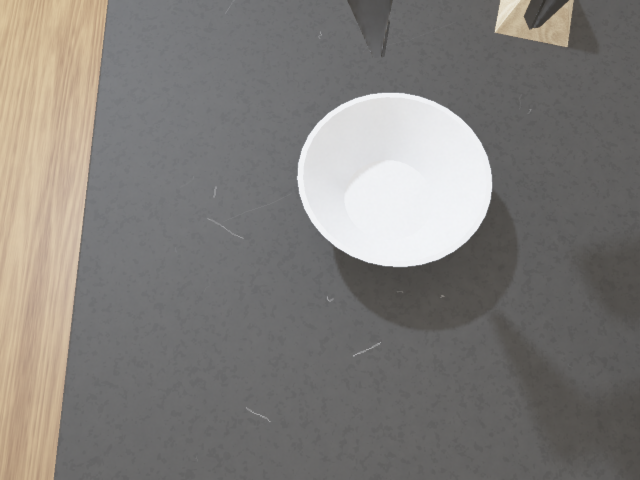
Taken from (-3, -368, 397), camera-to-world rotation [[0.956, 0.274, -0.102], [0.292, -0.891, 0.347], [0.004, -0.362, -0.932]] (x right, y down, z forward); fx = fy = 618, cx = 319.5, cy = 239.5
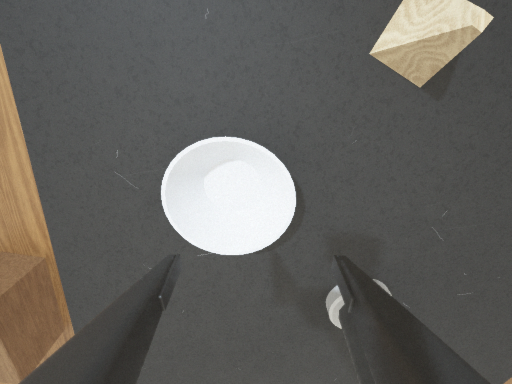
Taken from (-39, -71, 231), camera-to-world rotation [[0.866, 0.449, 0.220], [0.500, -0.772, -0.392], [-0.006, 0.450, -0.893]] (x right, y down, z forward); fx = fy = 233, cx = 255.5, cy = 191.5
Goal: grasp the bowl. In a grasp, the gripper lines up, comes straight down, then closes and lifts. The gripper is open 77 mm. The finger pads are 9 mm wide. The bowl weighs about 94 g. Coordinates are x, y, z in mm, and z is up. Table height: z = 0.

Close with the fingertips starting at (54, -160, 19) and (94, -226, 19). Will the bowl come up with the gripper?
No.
